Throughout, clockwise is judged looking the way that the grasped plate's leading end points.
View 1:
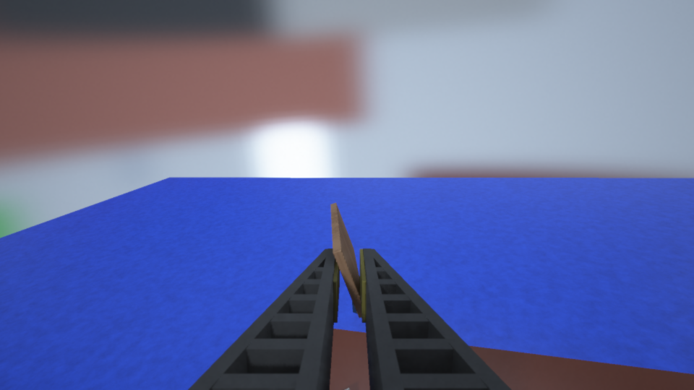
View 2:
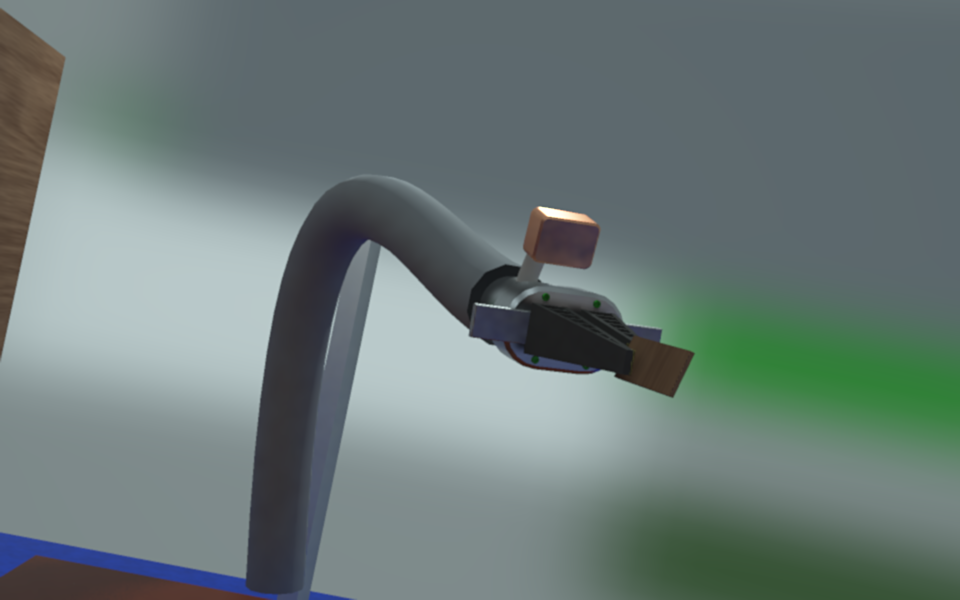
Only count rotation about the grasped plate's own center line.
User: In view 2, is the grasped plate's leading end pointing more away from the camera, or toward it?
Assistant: toward

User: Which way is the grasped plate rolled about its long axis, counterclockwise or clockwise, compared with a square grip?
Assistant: counterclockwise

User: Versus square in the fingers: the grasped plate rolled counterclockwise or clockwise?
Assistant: counterclockwise
